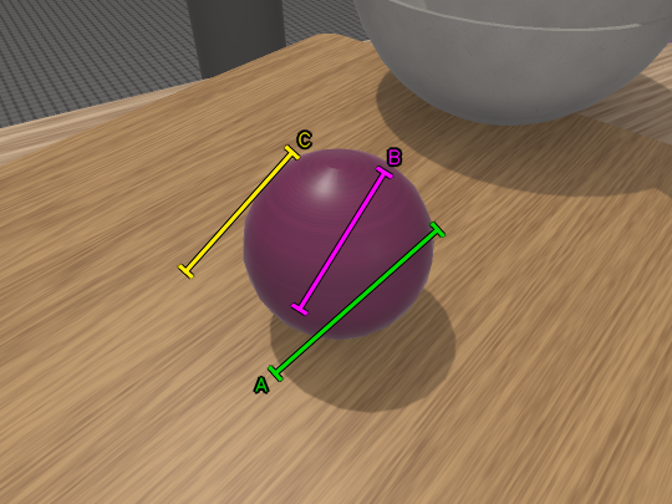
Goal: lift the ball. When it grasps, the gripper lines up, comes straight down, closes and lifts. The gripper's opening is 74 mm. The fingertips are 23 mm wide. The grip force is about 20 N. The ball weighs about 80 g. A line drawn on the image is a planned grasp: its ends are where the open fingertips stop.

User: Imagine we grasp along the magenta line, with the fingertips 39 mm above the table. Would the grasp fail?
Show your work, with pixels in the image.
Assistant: Open fingertips: (299, 309) and (384, 172)
Way in: clear.
The fingers overlap it by 24 mm from their tips.
Width at the pads: 60 mm
Once gripped, the pads press on it about 10° from head-on.
Weight: about 80 g
Center of mass: (339, 245), 3 mm horizontally from the middle of where it's gripped
The pads can hold that.
Answer: No.
